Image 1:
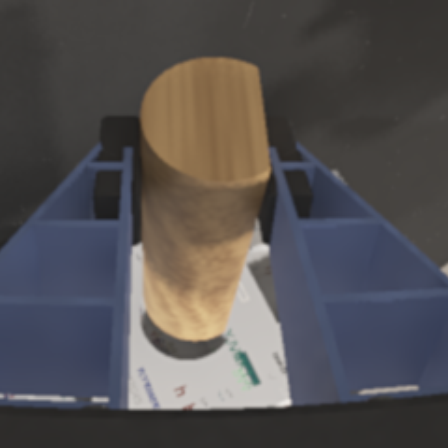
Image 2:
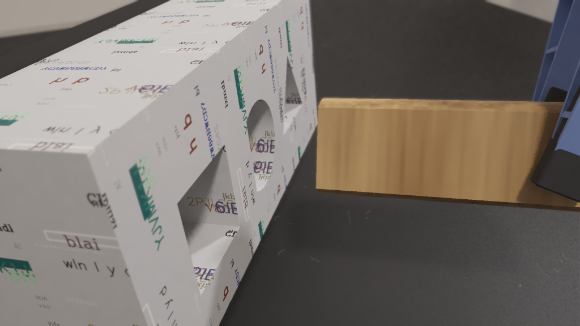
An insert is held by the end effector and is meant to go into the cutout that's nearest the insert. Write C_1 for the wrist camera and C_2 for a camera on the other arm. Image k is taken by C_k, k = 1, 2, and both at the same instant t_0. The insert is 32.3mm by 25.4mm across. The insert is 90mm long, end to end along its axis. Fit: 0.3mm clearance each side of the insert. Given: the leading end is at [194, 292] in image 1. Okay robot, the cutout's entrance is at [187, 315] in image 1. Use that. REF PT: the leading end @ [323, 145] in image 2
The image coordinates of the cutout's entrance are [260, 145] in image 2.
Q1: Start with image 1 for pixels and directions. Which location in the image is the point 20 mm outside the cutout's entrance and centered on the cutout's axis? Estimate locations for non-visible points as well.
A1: [190, 293]
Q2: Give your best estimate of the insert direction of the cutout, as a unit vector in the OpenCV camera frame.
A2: [0.00, 0.59, 0.81]
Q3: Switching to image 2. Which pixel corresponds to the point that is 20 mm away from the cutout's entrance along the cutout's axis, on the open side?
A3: [315, 147]
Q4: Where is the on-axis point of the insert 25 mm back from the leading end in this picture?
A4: [397, 149]
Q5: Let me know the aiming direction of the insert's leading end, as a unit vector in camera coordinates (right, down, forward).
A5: [-0.96, -0.05, 0.28]
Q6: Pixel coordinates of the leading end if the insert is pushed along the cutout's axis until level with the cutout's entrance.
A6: [259, 142]
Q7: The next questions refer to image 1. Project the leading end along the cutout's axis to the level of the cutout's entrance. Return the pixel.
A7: [190, 318]
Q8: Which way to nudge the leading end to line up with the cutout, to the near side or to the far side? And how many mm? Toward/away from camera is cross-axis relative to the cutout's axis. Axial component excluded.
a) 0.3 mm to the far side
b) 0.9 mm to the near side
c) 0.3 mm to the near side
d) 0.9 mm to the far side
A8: d
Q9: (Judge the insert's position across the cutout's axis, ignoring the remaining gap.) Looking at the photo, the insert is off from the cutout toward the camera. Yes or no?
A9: Yes
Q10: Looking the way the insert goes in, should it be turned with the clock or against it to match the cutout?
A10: Against it
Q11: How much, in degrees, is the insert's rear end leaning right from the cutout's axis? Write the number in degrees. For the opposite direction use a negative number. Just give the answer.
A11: 0
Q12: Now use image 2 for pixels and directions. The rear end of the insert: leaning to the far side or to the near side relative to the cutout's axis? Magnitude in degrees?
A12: 0 degrees
